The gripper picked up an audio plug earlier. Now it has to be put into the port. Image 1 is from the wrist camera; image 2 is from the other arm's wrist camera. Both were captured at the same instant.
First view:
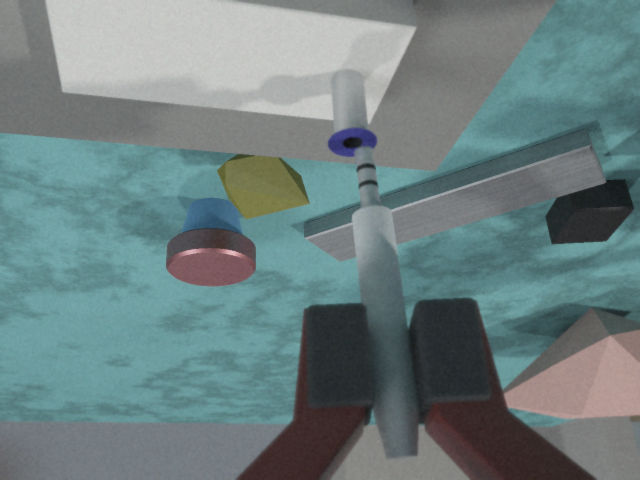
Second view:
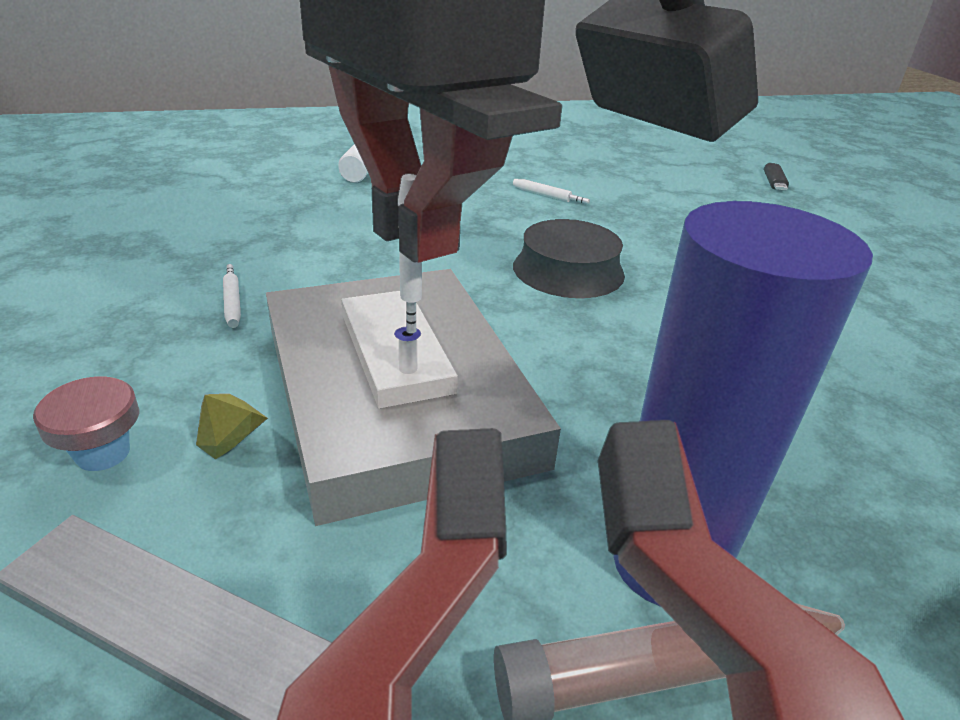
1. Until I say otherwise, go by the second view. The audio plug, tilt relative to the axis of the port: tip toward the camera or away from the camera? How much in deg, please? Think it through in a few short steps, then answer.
Tip at (411, 331)
50 mm back along its center line: (410, 193)
If it were straight, that would be at (410, 191)
The difference has a component of 2.0 px toward the camera
At about 1.29 px/mm, that's 2.0 / 1.29 = 1.6 mm
Its tail end leans asin(1.6 / 50) = 2° that way, so its tip points away from the camera
So: Away, 2 degrees
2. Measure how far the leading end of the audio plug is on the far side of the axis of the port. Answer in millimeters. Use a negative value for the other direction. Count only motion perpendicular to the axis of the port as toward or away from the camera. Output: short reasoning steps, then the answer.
The second view: tip at (411, 331), port at (407, 333)
The first view: tip at (363, 149), port at (352, 142)
Let g be the gap along the axis, d the offset away from the second view's camera, and s the offset to the right in the second view
s ≈ 1.3 mm
In the second view it looks 0.7 mm out along the axis: 0.83 g + 0.55 d = 0.7
In the first view it looks 1.4 mm out along the axis: 0.82 g - 0.32 d - 0.48 s = 1.4
Solving: g = 1.9 mm, d = -1.5 mm
So: -1.5
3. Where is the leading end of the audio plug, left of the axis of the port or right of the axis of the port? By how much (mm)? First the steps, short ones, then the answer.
Tip at (411, 331), port at (407, 333)
Gap along the axis ≈ 1.9 mm
Pushed straight in, it lands at (411, 336)
Its miss has a component of 3.8 px right
Scale that way ≈ 2.92 px/mm
Offset = 3.8 / 2.92 = 1.3 mm
So: Right, 1.3 mm
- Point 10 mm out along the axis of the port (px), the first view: (356, 188)
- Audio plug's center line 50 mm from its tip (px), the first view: (397, 423)
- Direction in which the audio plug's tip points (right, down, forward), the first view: [-0.07, -0.90, 0.43]
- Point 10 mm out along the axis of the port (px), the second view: (407, 308)
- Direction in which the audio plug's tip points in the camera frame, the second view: [-0.05, 0.79, 0.61]
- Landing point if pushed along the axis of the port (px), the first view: (362, 140)
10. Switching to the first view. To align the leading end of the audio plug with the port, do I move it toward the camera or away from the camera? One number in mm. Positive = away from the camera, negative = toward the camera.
0.2
